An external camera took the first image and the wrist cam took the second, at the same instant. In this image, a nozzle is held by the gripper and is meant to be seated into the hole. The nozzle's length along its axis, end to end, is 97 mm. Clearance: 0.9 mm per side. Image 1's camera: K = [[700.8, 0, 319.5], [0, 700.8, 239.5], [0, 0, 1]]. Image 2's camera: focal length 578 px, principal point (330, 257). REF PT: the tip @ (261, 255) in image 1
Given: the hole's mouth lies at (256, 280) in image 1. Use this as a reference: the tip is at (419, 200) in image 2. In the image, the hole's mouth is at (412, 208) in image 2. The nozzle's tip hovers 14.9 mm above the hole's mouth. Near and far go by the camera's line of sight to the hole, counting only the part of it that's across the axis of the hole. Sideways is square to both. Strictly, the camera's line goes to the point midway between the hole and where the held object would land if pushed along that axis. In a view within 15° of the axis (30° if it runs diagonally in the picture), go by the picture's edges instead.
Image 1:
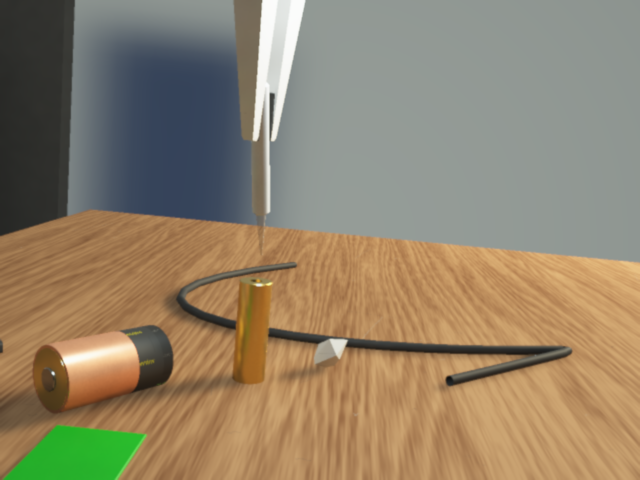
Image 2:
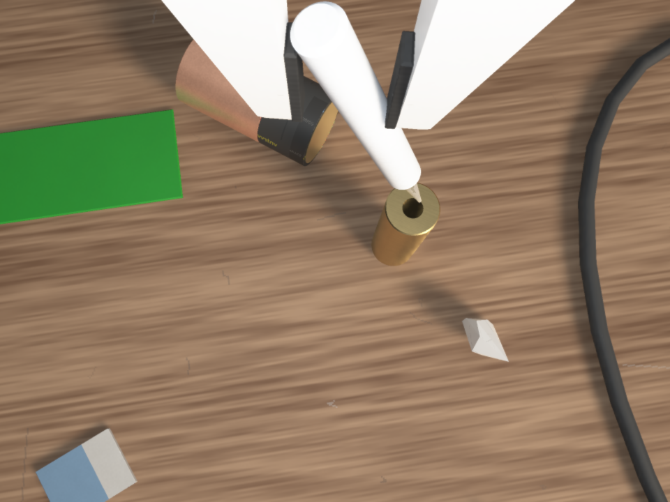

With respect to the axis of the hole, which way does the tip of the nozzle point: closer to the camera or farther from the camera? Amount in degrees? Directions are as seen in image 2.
Farther, 9°
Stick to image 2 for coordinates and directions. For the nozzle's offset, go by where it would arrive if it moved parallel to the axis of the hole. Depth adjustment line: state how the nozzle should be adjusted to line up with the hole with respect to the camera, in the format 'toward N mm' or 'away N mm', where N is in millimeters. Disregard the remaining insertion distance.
away 1.7 mm
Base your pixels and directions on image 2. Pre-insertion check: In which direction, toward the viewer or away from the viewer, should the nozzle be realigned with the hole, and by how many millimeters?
Away from the viewer, 1.7 mm
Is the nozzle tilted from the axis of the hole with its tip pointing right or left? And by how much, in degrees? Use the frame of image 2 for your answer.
Right, 16°
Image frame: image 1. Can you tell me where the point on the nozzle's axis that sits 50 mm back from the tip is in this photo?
(260, 171)
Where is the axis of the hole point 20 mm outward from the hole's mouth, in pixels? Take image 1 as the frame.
(258, 245)
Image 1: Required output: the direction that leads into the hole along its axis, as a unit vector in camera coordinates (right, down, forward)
[-0.09, 0.98, 0.16]
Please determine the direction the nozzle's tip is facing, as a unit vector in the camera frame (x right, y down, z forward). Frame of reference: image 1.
[-0.03, 0.89, 0.45]
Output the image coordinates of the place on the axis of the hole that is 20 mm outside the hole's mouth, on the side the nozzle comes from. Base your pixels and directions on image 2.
(422, 189)
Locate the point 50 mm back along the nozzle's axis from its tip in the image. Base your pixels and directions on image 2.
(384, 140)
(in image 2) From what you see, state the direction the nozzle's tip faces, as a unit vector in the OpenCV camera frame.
[0.30, 0.18, 0.94]
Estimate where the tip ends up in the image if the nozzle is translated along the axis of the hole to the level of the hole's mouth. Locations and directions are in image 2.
(412, 213)
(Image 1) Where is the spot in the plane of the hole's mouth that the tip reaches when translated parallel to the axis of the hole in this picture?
(259, 281)
